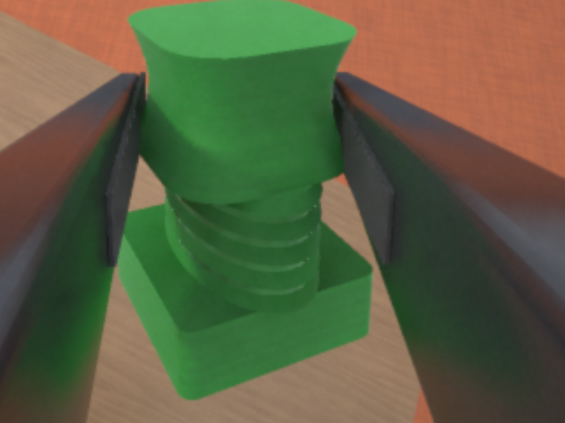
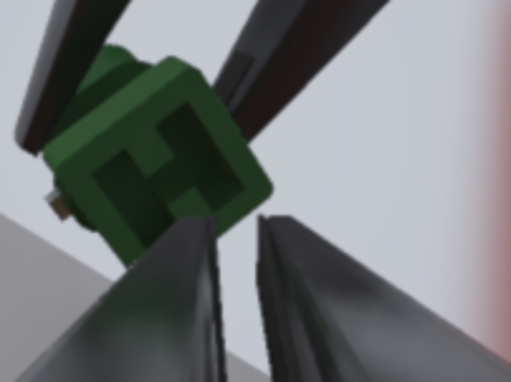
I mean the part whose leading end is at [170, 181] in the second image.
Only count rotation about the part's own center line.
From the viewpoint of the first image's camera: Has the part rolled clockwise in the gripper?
no
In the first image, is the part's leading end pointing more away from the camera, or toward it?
away
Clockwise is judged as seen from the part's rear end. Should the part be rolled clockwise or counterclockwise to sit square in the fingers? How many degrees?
24 degrees clockwise
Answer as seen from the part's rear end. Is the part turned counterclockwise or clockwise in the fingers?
counterclockwise
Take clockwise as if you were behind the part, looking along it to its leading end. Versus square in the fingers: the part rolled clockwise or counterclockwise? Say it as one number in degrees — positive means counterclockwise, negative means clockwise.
+24
